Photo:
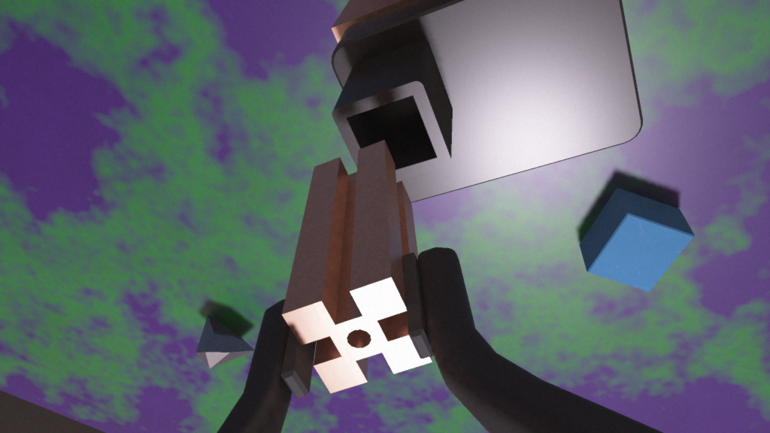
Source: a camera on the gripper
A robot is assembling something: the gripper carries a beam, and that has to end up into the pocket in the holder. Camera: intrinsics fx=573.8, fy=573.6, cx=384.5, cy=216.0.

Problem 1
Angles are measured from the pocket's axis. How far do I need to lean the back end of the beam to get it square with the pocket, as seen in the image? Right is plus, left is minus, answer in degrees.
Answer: -6°

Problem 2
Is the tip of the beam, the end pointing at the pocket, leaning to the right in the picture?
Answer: No

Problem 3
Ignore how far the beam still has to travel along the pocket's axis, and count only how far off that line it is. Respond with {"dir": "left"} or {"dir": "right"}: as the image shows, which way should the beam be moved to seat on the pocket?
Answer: {"dir": "right"}

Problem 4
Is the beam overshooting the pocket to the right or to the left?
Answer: left

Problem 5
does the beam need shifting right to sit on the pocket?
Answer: yes

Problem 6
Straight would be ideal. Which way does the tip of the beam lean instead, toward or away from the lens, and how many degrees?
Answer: Away from the lens, 7°

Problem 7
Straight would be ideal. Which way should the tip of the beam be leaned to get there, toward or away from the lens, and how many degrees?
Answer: Toward the lens, 7°

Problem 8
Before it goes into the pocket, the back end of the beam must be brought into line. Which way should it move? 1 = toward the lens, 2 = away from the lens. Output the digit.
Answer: 2
